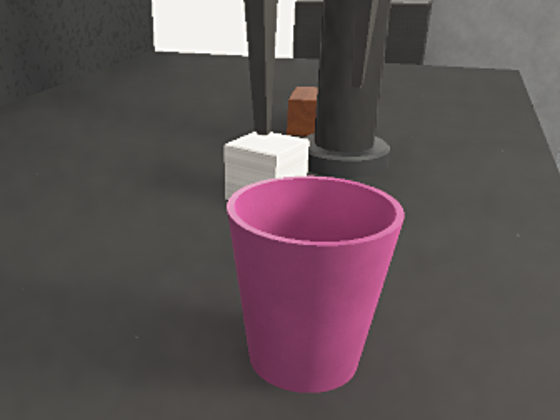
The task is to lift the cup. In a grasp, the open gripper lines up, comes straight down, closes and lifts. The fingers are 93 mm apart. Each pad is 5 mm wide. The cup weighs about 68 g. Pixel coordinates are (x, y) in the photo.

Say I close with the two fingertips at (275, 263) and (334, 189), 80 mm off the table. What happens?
It's held firmly, and lifts cleanly.
